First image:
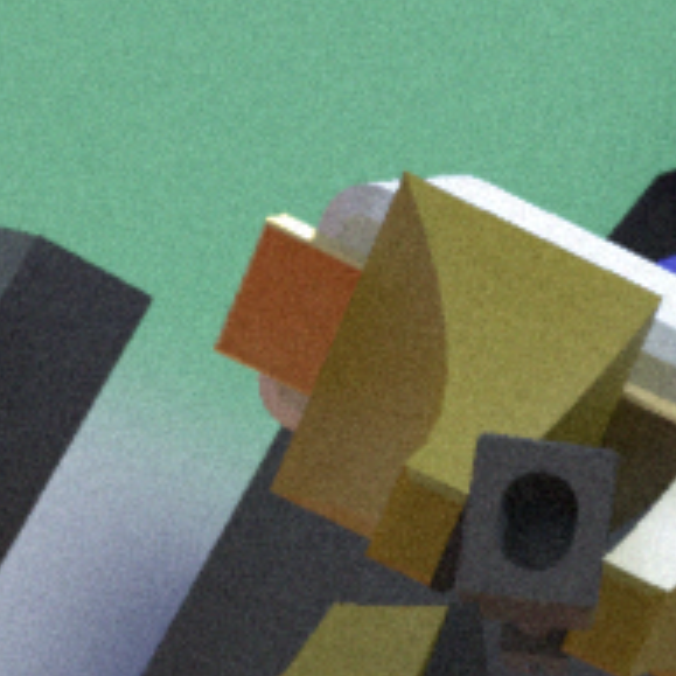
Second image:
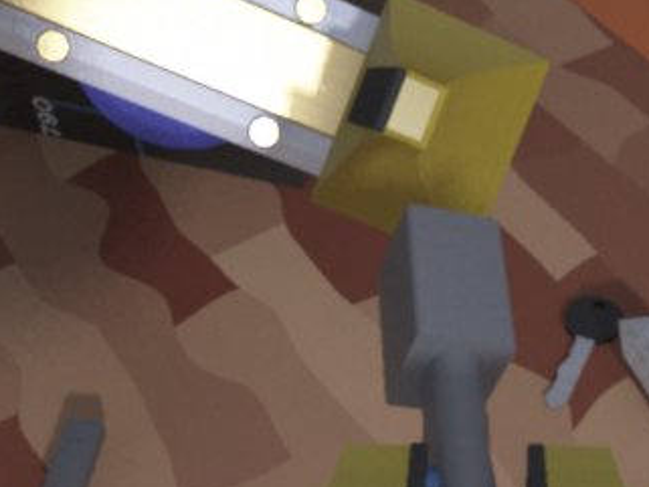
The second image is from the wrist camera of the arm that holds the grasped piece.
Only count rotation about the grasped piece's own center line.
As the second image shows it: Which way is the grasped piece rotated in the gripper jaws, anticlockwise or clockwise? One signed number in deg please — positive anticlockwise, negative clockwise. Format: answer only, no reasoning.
-19
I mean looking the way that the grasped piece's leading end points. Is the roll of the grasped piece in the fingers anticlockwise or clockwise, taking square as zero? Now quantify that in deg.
clockwise, 19°
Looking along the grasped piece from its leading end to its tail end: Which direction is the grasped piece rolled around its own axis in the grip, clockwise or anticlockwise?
anticlockwise
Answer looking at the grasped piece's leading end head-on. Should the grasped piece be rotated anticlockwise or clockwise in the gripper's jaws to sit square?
clockwise
